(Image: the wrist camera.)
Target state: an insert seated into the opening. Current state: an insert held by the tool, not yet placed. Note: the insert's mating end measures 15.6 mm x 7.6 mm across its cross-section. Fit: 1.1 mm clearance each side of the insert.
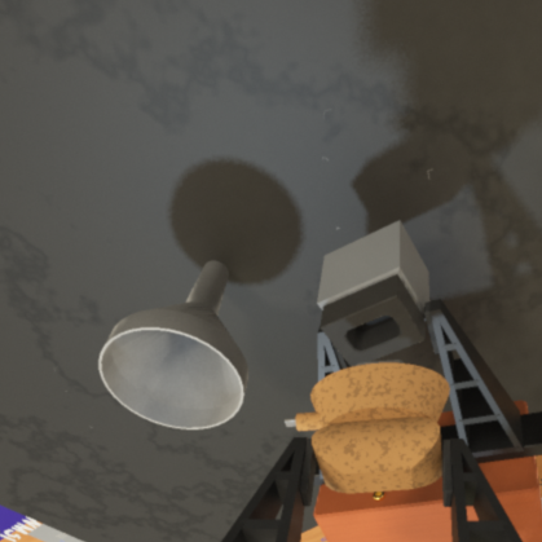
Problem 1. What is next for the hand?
Turn the insert 22° counterclockwise, as seen from its tail end. Shift the insert 0.3 cm left and 0.2 cm farther from the camera. Then guide it straight in.
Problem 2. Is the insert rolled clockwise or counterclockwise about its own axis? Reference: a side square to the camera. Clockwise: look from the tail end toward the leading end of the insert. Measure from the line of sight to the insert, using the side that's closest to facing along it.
counterclockwise
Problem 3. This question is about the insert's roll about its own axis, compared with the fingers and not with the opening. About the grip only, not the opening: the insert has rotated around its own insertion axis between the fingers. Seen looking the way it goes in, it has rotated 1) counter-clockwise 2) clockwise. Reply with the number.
1
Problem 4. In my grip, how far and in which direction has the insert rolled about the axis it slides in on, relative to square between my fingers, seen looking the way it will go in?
6° counterclockwise
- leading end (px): (380, 370)
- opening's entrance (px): (373, 334)
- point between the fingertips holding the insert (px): (379, 446)
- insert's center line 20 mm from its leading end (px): (379, 418)
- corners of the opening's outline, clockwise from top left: (342, 333), (390, 314), (404, 335), (357, 353)
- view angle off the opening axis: 40°
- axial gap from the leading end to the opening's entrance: 1.8 cm
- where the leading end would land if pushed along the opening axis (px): (381, 331)
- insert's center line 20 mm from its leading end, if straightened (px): (378, 418)
